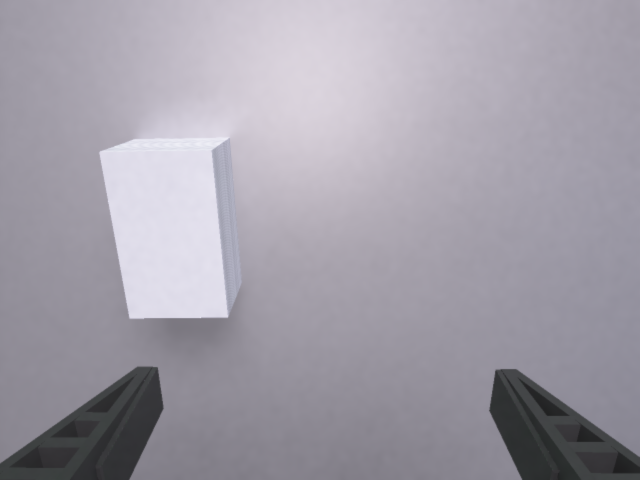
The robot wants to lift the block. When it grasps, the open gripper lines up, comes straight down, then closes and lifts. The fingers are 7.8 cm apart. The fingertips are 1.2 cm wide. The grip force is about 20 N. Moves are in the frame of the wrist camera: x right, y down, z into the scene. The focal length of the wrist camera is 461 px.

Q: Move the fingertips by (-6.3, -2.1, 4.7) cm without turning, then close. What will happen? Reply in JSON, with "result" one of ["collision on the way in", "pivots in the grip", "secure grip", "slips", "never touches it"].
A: {"result": "slips"}

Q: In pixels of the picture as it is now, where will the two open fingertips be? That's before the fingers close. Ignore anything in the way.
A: (24, 281) and (254, 282)
